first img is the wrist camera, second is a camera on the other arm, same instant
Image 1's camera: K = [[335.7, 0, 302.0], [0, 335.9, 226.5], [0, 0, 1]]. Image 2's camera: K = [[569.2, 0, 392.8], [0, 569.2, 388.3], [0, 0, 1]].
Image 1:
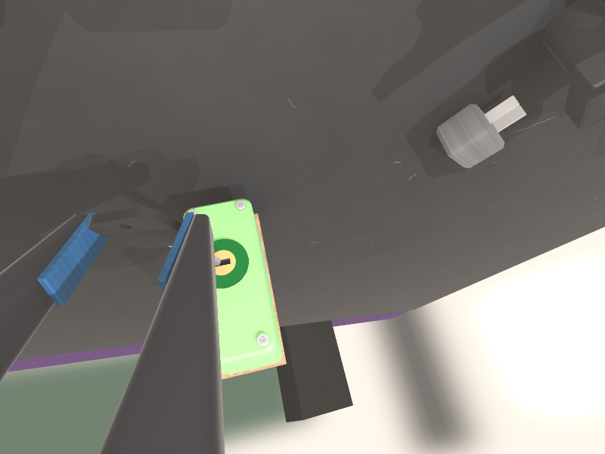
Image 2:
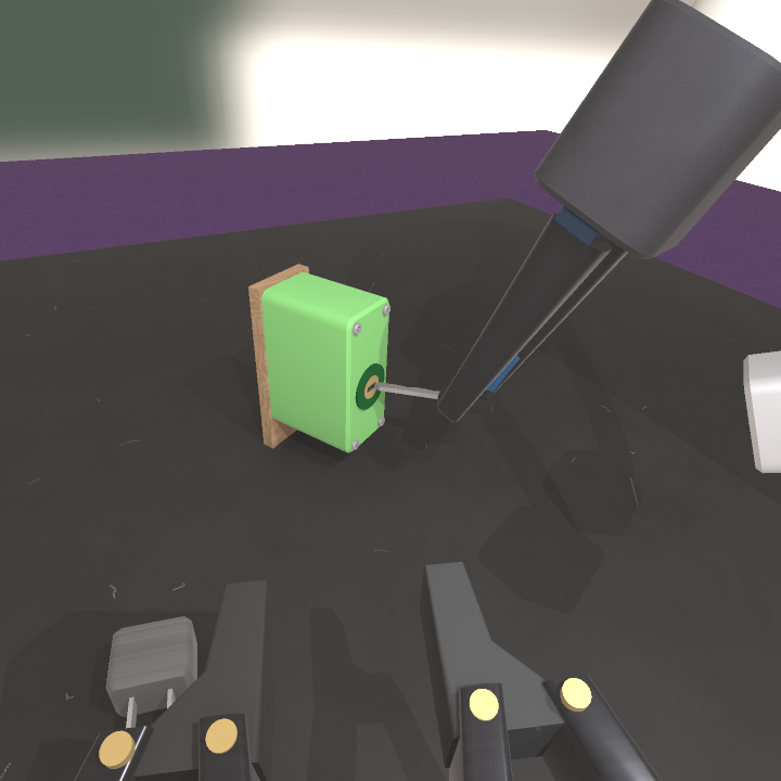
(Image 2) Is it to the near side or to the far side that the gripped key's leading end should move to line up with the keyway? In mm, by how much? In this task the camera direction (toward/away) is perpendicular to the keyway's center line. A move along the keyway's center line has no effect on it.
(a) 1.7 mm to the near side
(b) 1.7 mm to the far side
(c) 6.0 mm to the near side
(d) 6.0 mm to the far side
a
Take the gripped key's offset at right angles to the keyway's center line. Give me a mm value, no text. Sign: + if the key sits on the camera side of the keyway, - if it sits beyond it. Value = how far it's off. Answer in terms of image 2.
-1.7
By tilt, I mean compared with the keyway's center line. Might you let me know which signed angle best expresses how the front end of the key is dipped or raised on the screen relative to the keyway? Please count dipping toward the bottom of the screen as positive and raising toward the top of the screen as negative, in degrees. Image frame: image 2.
+13°
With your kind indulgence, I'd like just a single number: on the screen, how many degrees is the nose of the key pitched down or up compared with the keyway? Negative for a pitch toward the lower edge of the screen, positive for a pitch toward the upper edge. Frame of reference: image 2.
-13°
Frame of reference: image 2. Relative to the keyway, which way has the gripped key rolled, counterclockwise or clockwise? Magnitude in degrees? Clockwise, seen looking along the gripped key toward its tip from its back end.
Clockwise, 13°
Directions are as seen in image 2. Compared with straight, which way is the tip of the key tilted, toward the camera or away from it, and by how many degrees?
Toward the camera, 14°
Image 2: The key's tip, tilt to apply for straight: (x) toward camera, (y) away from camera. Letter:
y
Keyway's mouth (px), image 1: (222, 262)
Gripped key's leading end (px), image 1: (217, 263)
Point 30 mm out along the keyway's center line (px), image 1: (206, 236)
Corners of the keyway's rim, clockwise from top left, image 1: (213, 261), (229, 258), (230, 263), (214, 267)
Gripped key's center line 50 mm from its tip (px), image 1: (139, 228)
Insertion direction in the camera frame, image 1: [0.00, 0.45, 0.89]
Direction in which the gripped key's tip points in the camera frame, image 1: [0.32, 0.34, 0.89]
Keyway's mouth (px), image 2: (371, 387)
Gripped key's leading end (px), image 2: (374, 385)
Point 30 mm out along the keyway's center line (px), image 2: (421, 407)
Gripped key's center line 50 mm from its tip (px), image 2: (470, 399)
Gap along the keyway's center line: 0.6 mm
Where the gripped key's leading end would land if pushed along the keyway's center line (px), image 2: (373, 385)
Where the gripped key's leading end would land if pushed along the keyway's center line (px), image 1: (217, 263)
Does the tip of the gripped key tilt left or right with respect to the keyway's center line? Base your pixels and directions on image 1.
Right
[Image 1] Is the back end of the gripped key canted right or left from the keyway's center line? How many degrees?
Left, 18°
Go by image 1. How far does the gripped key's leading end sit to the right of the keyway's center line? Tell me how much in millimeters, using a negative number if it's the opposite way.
-2.2
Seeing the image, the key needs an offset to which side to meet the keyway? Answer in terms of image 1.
The right
